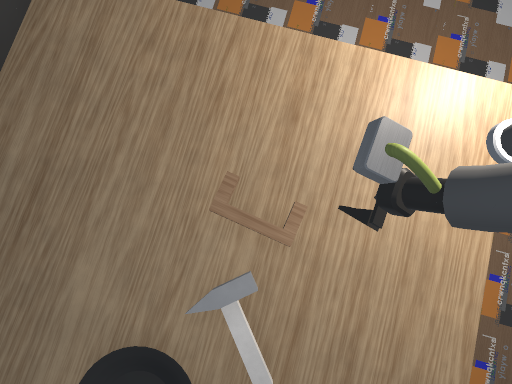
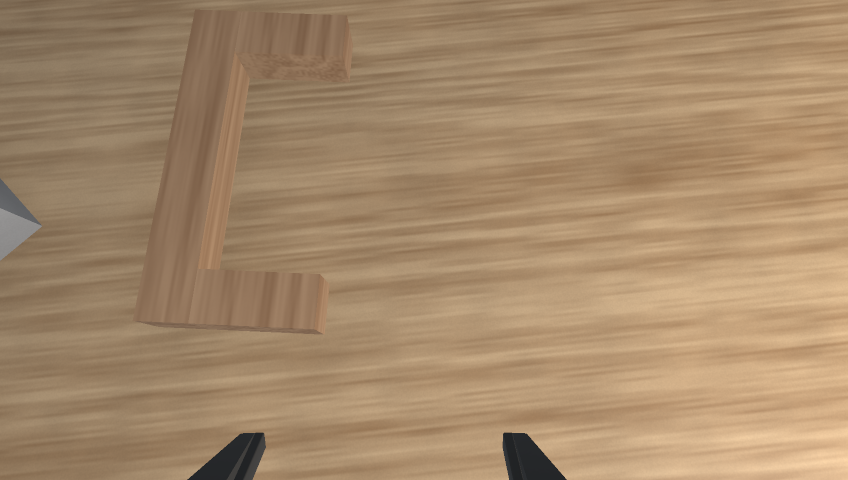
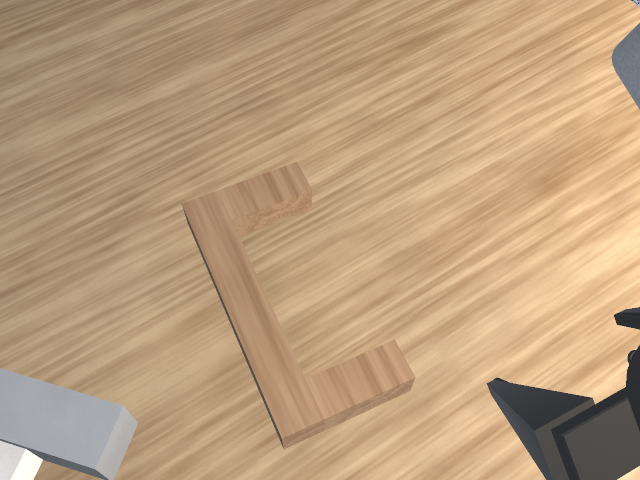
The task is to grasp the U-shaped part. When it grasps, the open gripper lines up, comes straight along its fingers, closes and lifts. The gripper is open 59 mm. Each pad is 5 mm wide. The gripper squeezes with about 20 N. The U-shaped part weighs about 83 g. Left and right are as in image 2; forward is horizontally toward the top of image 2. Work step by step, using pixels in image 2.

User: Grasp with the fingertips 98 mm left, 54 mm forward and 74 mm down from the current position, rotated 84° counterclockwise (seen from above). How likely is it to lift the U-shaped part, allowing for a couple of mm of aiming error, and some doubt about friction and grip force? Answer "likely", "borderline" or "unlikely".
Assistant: Open fingertips: [145, 356] and [181, 217]
Their height above the table: 27 mm
Way in: clear.
Between the pads: nothing. They close 4 mm short of it.
Answer: unlikely
